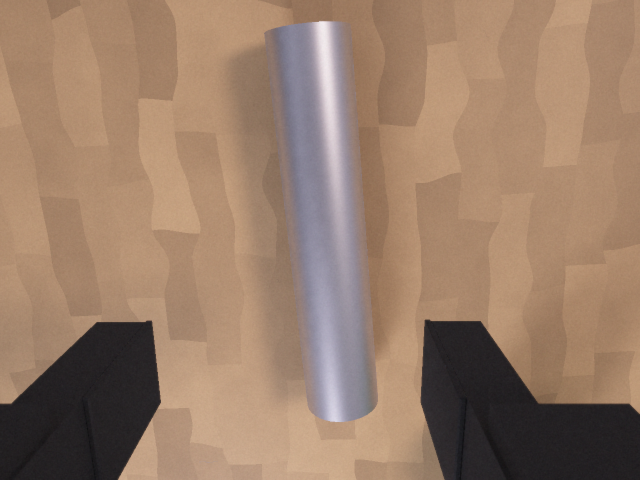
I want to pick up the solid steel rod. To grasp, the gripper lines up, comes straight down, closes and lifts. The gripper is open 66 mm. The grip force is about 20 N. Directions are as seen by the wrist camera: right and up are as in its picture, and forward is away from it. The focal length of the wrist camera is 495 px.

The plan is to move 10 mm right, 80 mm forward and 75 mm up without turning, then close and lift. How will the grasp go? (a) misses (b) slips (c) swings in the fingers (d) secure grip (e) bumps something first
c

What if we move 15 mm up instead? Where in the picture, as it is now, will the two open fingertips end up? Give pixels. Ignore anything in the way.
(157, 302) and (422, 301)

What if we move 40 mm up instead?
(157, 203) and (422, 201)

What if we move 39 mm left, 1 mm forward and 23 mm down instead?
(3, 451) and (265, 451)

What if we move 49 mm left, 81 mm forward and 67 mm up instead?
(101, 150) and (261, 149)

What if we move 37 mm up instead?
(157, 215) and (422, 213)

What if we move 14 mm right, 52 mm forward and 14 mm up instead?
(243, 287) and (430, 286)

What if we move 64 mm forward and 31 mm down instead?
(212, 402) and (387, 402)

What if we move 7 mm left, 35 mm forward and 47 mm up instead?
(171, 189) and (377, 187)
